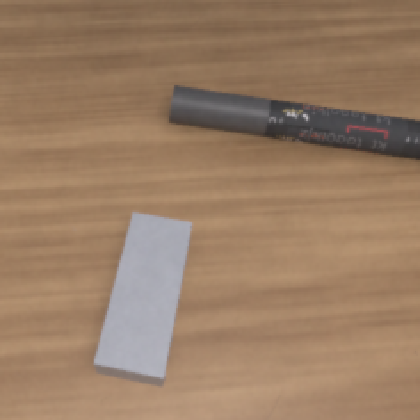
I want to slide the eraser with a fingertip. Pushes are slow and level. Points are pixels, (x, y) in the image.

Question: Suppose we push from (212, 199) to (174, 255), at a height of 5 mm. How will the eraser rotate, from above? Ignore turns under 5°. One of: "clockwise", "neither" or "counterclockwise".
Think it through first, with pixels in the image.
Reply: In the image, it goes mostly down.
The center of mass is at (147, 294).
The push's line passes through the center of mass.
Pushing down, through the center of mass, slides it with almost no turn.
Answer: neither
